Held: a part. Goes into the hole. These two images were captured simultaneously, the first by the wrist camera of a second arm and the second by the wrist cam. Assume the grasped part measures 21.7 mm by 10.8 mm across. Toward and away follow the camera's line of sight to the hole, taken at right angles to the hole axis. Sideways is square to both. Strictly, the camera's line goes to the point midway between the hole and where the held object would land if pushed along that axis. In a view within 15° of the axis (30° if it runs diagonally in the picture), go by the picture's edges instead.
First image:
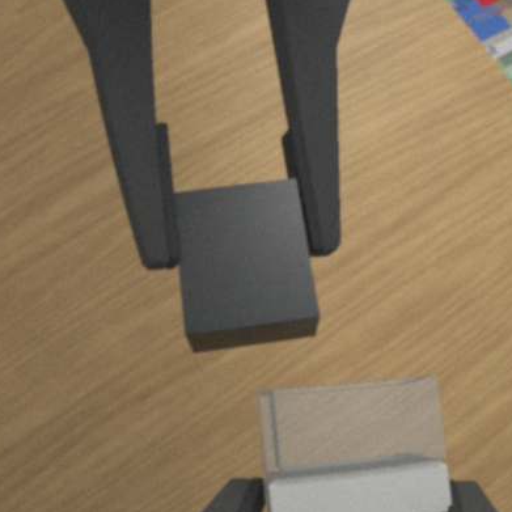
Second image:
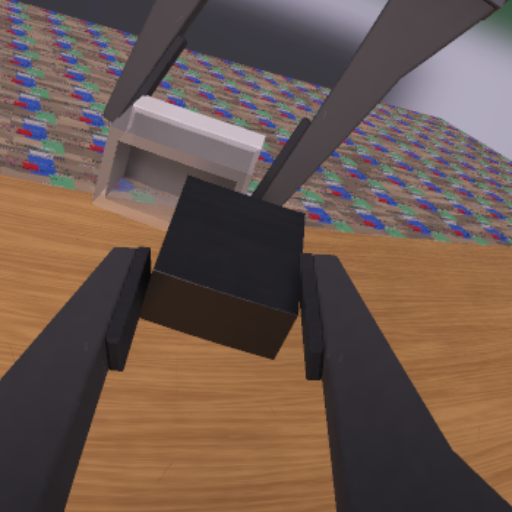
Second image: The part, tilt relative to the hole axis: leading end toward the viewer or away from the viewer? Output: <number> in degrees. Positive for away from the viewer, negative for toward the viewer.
-8

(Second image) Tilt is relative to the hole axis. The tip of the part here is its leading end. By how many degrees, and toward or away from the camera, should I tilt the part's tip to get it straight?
8 degrees, away from the camera.

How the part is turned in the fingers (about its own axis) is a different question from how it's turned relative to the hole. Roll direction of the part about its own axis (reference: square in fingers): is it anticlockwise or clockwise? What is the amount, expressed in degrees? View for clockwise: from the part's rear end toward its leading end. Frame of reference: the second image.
Clockwise, 17°

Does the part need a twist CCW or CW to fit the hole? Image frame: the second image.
It needs a 2° twist CCW.

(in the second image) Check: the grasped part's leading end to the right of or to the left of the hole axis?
Right

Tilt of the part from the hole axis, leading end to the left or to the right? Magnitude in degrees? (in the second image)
Left, 5°

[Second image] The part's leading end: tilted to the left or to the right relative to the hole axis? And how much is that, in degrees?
Left, 5°
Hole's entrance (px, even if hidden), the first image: (340, 387)
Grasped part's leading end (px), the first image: (253, 336)
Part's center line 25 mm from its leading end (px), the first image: (236, 205)
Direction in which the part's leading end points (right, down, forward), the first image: [0.21, 0.91, -0.35]
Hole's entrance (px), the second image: (168, 190)
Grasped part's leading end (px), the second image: (237, 217)
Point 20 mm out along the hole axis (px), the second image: (138, 238)
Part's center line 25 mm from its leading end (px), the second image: (216, 313)
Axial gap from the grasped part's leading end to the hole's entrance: 9.3 mm
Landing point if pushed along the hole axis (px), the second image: (245, 196)
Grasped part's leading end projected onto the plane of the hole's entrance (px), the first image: (258, 392)

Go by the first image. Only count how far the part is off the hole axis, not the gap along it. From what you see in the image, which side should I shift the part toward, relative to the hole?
The right

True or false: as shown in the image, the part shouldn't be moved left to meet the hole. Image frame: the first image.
True
